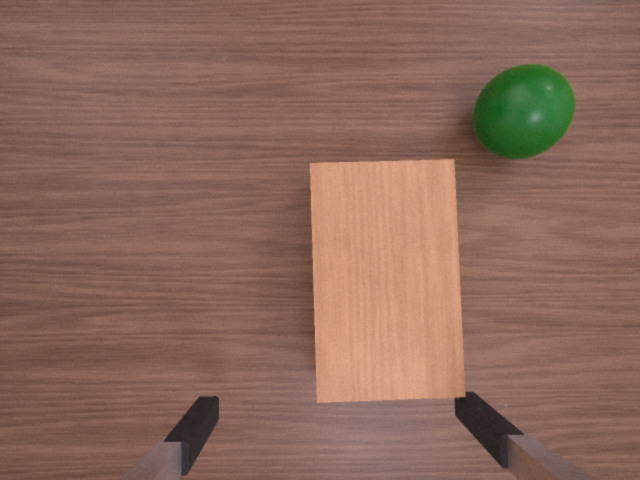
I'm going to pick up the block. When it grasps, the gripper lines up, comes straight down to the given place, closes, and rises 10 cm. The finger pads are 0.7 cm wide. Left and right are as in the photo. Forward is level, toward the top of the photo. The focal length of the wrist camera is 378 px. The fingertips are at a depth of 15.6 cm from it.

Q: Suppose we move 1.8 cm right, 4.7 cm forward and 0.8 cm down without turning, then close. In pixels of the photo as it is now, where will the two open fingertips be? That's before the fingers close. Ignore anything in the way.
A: (267, 291) and (486, 289)

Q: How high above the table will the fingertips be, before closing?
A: 1.1 cm

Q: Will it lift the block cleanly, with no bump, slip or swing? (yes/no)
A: yes

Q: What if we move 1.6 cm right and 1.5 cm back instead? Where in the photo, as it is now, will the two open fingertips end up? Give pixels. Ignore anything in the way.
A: (257, 445) and (492, 440)
